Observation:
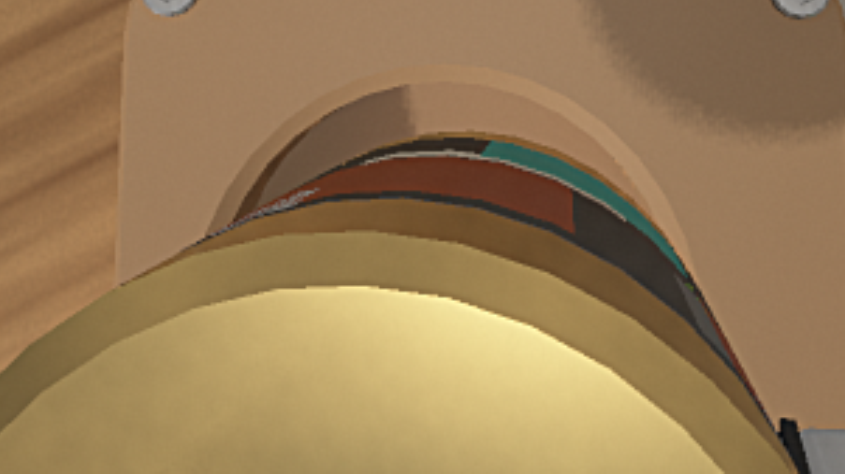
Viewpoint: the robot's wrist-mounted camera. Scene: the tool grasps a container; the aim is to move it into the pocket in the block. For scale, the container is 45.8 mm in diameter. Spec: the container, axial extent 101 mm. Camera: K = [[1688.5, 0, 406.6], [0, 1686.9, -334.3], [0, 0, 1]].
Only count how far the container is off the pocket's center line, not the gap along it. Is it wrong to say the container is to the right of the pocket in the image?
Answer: No
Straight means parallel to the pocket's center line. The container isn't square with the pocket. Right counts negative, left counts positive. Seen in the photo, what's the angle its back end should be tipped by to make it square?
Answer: -2°
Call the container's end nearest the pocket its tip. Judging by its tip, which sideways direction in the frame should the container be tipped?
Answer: Left
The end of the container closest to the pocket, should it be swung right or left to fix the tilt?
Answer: It should be swung left.
